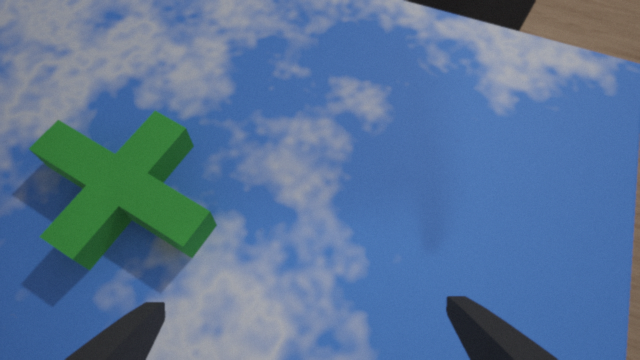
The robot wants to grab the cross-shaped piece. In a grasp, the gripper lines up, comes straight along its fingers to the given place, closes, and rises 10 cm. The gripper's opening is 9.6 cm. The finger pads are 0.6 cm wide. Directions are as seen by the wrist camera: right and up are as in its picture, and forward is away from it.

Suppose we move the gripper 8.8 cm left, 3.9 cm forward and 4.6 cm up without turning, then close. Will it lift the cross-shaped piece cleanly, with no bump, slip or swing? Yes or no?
Yes
